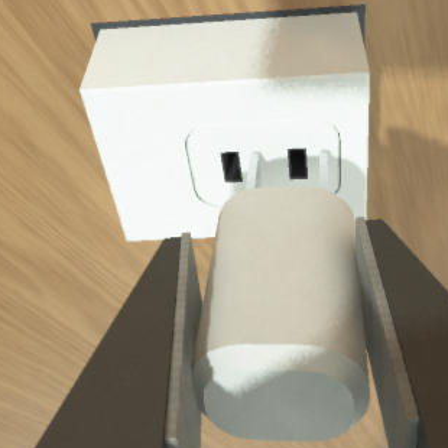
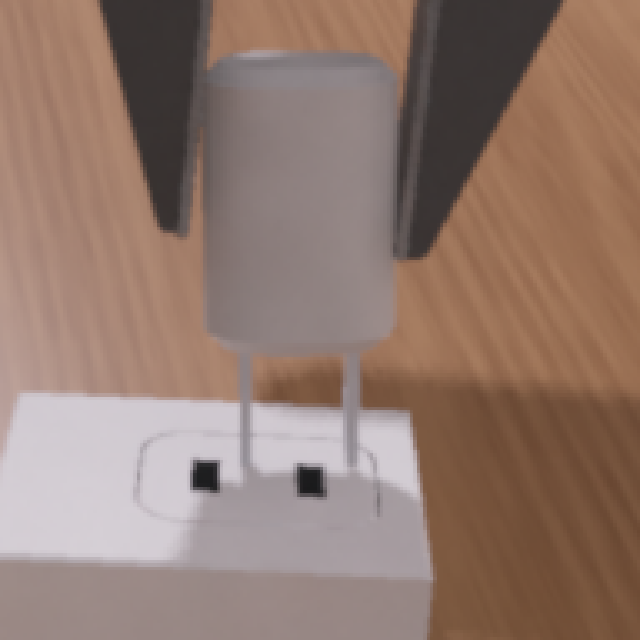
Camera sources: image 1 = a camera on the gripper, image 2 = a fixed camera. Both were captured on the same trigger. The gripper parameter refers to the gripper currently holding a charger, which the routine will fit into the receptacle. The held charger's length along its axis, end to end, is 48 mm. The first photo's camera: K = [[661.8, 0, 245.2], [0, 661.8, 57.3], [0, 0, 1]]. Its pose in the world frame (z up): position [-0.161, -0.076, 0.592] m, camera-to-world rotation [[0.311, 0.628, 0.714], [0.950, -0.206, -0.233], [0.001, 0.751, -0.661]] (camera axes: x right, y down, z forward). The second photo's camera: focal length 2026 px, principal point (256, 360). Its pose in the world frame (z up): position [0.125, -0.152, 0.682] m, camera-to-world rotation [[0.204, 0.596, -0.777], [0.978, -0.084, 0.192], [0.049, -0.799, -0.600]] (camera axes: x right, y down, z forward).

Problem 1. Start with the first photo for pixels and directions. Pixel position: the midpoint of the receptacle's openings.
(264, 165)
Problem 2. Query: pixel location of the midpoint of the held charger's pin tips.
(289, 165)
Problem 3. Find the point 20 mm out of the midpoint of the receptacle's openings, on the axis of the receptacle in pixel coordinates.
(265, 252)
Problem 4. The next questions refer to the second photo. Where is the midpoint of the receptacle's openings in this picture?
(257, 478)
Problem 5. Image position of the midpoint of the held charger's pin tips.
(298, 459)
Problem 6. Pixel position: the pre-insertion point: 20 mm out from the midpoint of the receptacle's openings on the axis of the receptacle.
(266, 326)
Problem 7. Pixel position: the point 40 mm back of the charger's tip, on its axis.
(299, 131)
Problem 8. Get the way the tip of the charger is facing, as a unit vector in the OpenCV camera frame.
[0.00, 0.96, 0.28]
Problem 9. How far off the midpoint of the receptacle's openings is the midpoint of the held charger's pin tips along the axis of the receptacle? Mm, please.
1.9 mm
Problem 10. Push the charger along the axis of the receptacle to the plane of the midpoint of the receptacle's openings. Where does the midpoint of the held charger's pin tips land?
(297, 473)
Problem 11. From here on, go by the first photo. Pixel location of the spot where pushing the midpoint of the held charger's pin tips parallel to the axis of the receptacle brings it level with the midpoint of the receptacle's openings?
(289, 158)
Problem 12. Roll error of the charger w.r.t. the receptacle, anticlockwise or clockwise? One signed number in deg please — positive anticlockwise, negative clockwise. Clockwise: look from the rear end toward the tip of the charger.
0
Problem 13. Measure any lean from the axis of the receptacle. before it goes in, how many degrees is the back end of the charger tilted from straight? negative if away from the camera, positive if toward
+8°
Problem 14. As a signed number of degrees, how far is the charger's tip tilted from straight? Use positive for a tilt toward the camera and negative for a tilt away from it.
-8°
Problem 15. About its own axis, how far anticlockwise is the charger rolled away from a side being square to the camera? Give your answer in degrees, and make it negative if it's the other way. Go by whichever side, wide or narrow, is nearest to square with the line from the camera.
5
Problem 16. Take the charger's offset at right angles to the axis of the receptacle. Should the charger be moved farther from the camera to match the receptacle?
Yes
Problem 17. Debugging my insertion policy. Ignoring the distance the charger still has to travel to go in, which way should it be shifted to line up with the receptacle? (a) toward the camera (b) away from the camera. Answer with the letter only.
b
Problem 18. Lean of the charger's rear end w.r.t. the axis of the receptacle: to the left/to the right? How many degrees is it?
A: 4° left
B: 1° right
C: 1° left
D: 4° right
A
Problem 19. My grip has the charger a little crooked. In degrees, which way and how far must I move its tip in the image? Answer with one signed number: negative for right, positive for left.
4°
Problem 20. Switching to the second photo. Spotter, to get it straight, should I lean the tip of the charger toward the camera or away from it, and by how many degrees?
Away from the camera, 8°
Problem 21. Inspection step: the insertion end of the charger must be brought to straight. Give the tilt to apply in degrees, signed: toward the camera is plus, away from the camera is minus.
-8°
